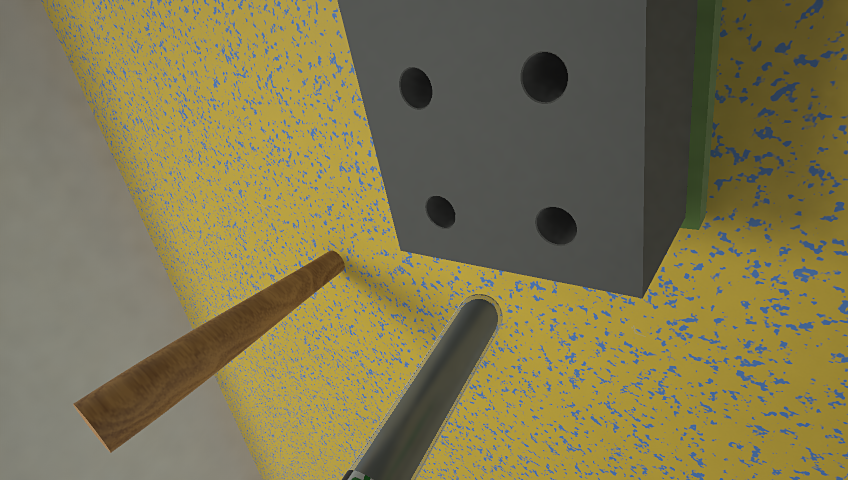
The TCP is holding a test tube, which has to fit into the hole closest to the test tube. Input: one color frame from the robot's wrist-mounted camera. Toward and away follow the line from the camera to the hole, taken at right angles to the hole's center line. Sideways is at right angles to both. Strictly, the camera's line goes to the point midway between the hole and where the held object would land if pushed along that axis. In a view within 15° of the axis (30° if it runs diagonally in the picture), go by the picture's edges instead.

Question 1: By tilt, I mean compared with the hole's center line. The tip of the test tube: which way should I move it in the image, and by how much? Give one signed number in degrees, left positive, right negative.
-8°
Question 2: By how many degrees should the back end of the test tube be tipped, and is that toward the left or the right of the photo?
8°, toward the left.
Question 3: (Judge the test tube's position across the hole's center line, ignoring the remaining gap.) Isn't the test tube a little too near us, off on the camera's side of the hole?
Yes
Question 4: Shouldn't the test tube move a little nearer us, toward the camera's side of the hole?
No
